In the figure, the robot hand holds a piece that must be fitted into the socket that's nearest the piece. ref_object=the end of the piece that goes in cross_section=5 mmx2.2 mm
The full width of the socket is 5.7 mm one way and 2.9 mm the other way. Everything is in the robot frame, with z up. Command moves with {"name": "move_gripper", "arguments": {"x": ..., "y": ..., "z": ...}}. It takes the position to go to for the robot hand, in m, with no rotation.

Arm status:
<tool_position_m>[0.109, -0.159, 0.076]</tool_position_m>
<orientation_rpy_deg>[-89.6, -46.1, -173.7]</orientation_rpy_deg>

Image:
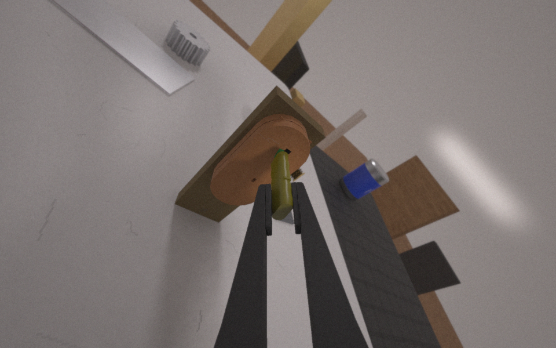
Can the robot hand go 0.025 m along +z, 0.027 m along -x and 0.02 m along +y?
{"name": "move_gripper", "arguments": {"x": 0.082, "y": -0.139, "z": 0.101}}
